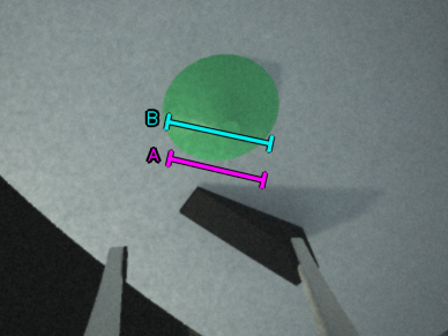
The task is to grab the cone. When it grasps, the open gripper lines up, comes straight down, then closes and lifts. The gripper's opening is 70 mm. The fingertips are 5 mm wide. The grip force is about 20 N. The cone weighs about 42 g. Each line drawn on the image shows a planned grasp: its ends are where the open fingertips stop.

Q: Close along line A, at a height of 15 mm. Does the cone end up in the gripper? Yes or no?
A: No
